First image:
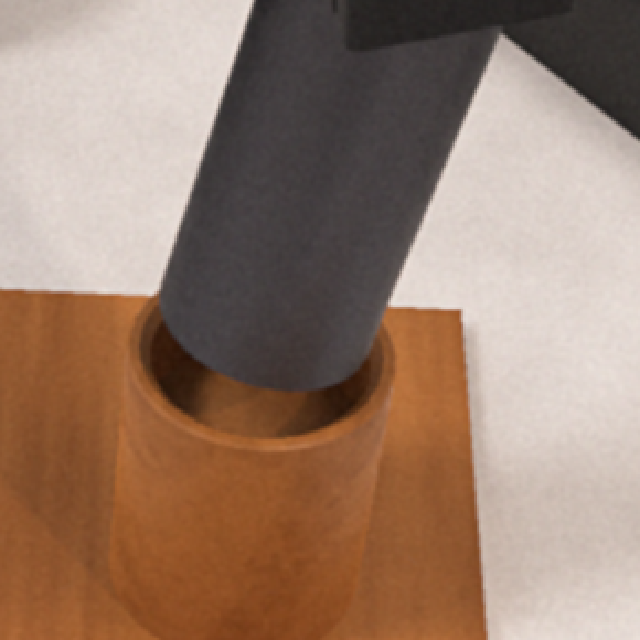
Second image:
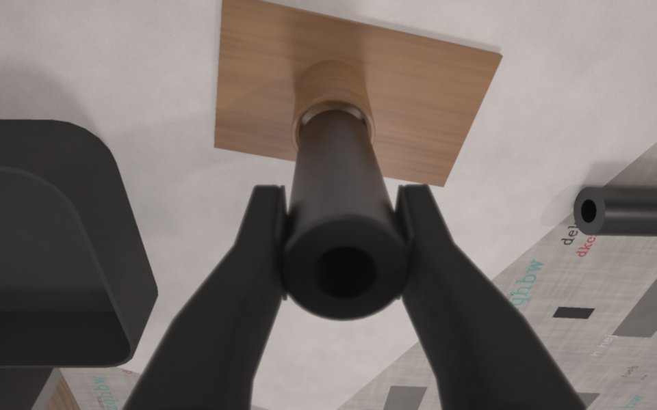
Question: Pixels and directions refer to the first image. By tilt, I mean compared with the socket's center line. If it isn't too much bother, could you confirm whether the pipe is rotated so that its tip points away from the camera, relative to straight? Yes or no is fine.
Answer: No
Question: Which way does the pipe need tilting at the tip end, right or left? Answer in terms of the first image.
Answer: Right
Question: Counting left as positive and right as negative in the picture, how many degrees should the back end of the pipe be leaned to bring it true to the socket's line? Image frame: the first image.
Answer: 10°
